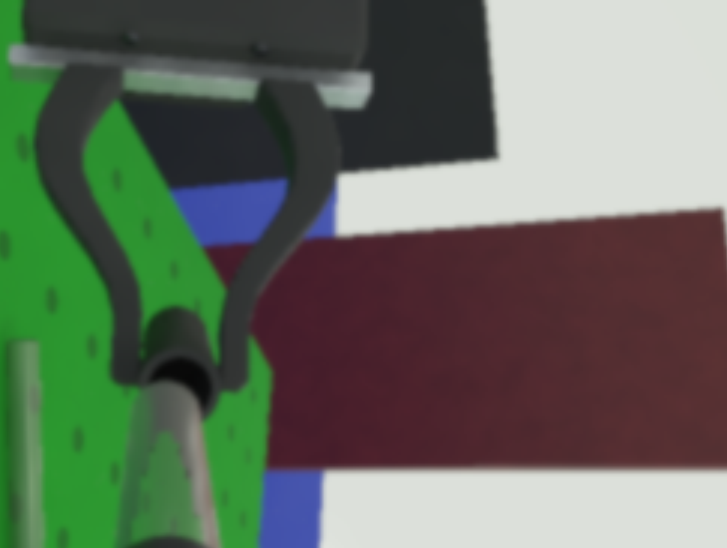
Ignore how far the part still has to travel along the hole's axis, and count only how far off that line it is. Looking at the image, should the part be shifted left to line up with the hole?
No

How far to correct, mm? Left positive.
-3.6 mm
